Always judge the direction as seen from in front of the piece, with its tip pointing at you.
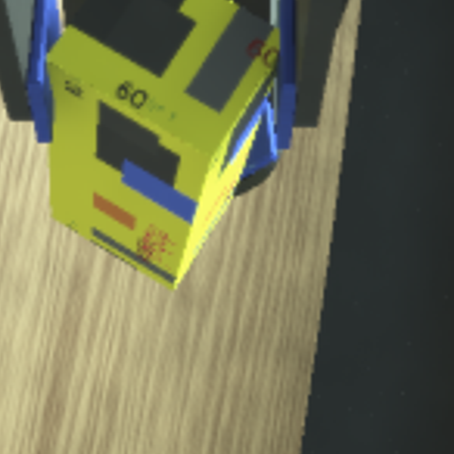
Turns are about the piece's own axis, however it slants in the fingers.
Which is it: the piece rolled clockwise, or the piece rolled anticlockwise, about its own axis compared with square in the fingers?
anticlockwise
